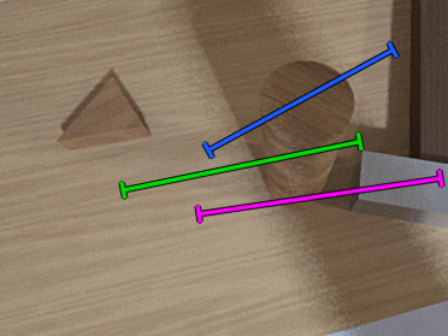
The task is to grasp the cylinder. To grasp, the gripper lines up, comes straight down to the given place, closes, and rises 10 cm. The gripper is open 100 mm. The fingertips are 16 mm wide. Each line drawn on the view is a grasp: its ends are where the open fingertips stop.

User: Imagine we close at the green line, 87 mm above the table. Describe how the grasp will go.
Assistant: A finger catches its edge, and pushes it aside.
